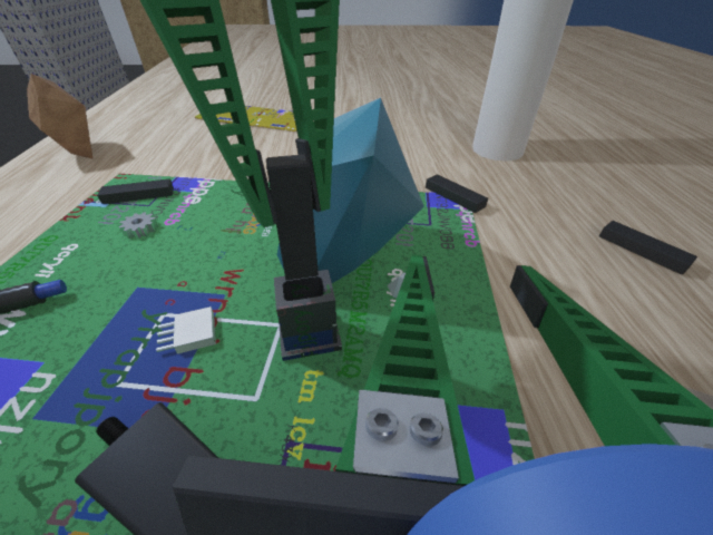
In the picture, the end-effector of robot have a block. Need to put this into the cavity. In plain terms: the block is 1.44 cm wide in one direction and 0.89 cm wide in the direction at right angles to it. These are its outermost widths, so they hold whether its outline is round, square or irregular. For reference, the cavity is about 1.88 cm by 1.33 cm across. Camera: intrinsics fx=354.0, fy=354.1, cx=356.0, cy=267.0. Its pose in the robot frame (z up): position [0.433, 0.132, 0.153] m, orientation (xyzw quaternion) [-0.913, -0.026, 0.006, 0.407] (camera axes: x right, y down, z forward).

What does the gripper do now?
It's lined up and straight, so push it straight in.
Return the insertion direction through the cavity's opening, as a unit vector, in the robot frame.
[0.00, 0.00, -1.00]
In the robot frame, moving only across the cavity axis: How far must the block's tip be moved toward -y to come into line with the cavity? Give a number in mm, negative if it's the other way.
0.1
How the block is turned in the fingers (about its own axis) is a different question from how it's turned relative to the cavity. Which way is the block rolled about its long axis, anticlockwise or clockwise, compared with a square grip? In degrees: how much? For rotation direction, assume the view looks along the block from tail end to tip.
17 degrees clockwise
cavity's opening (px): (303, 288)
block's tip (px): (301, 272)
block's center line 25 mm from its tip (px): (295, 226)
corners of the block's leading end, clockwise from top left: (285, 269), (314, 265), (317, 276), (287, 280)
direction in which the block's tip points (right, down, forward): [-0.01, 0.74, 0.67]
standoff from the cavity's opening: 9.9 mm
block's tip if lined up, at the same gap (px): (301, 272)
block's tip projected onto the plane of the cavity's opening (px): (303, 288)
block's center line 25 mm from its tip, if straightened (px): (295, 226)
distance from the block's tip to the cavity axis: 0.2 mm
